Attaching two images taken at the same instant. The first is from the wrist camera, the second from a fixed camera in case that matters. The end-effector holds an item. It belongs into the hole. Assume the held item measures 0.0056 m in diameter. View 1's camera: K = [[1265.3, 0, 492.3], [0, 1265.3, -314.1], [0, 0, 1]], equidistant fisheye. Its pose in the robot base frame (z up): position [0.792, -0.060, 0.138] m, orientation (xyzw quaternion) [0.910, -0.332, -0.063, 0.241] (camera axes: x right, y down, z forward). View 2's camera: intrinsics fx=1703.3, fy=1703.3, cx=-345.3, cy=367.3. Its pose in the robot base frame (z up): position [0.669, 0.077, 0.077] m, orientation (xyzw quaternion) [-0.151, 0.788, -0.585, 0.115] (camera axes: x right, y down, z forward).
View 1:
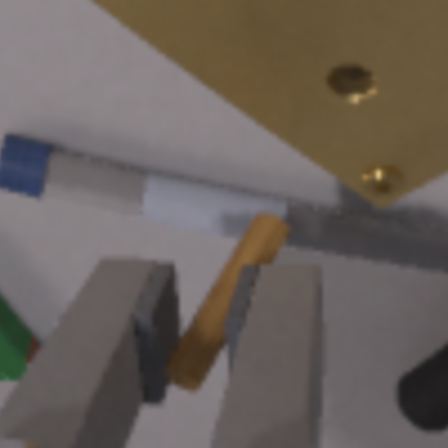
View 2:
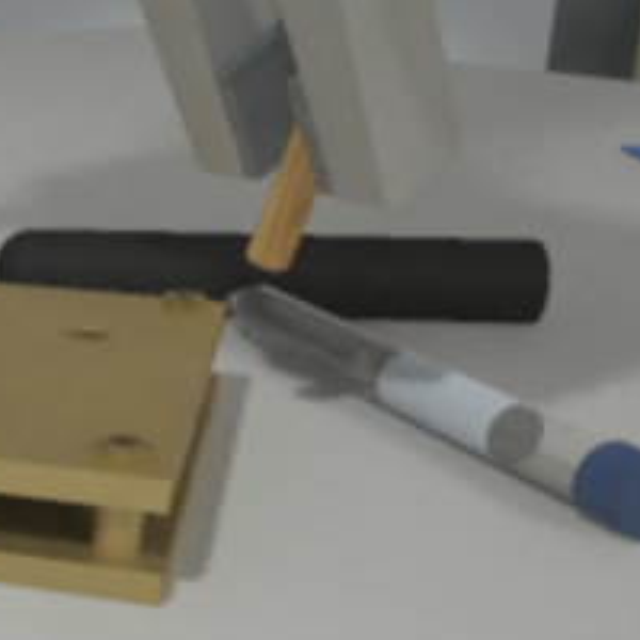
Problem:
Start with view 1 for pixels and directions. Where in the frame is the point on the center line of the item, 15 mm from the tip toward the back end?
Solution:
(226, 300)

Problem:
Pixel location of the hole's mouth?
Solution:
(351, 82)

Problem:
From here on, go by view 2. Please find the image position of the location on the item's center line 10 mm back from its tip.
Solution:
(293, 193)

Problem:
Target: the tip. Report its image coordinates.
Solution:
(267, 259)

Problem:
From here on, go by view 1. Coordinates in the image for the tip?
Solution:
(271, 224)

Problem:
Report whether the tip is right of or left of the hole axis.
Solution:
left

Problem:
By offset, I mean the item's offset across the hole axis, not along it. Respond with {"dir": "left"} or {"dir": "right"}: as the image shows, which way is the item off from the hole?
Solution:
{"dir": "left"}

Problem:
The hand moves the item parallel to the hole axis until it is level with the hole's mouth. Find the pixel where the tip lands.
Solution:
(276, 169)

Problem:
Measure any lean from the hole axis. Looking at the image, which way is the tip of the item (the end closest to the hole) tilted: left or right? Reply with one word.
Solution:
right

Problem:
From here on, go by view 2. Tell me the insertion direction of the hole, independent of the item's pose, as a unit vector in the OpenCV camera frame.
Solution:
[0.01, 0.96, 0.29]

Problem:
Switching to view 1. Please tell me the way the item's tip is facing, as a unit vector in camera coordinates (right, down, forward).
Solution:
[0.29, -0.42, 0.86]

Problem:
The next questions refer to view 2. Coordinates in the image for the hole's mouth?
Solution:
(85, 333)

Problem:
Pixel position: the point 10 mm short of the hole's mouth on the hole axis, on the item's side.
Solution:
(90, 261)

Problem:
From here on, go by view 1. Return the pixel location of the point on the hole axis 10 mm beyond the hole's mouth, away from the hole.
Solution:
(348, 135)

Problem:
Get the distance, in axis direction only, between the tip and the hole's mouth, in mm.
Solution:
10.7

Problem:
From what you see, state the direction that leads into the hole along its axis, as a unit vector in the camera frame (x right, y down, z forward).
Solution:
[-0.04, -0.48, 0.88]

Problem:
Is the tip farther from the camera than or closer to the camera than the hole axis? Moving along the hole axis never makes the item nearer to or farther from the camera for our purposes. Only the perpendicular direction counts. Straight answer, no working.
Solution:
farther

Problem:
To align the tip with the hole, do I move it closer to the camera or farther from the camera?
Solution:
closer

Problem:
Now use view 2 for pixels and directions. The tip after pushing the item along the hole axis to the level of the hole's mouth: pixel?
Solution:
(259, 336)
